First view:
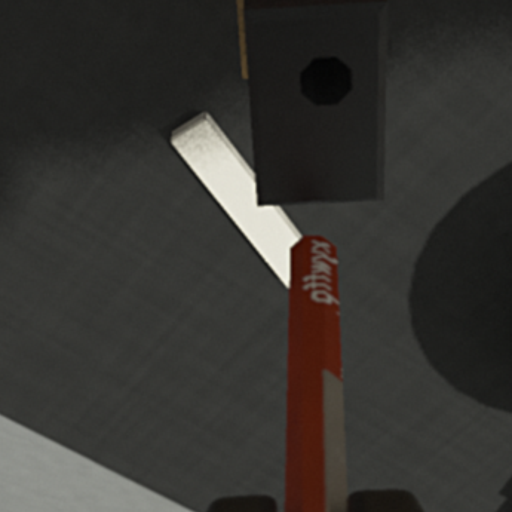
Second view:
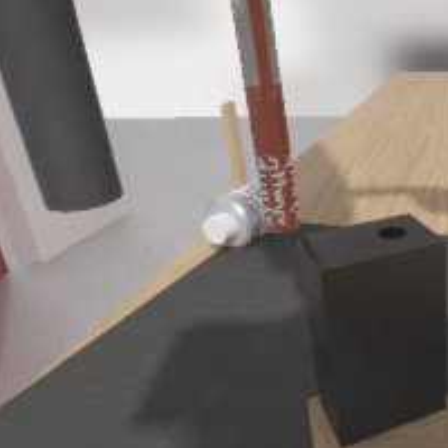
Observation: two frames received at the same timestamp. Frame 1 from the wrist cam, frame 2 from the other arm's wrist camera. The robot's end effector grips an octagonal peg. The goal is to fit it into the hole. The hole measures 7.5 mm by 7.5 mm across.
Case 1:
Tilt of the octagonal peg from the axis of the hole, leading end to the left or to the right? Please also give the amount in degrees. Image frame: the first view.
right, 2°
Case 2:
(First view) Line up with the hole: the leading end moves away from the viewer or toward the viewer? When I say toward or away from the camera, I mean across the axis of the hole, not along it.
toward
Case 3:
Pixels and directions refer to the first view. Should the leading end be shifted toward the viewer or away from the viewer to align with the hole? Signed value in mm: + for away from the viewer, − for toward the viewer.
-25.5
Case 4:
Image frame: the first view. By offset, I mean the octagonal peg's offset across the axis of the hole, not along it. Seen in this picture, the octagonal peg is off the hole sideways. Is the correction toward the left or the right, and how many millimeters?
Toward the right, 4.3 mm
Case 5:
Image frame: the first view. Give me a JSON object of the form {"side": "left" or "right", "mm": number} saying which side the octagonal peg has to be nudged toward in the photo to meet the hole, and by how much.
{"side": "right", "mm": 4.3}
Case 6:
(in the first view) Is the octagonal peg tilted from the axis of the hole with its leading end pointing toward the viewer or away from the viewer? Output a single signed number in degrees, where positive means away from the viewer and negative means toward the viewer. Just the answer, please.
0
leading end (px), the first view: [313, 254]
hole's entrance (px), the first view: [326, 81]
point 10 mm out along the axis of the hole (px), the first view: [329, 113]
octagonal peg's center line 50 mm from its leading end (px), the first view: [316, 495]
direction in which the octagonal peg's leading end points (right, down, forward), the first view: [0.04, -0.62, 0.78]
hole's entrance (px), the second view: [392, 232]
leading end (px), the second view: [283, 226]
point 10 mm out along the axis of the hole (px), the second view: [390, 195]
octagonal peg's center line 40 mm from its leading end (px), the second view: [256, 41]
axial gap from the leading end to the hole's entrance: 6.2 mm
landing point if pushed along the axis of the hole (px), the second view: [287, 250]
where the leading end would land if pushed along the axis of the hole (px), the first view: [311, 232]
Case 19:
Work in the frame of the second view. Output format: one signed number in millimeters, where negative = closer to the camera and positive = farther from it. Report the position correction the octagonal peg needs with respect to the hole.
4.5
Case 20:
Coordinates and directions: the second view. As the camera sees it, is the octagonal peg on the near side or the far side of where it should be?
the near side
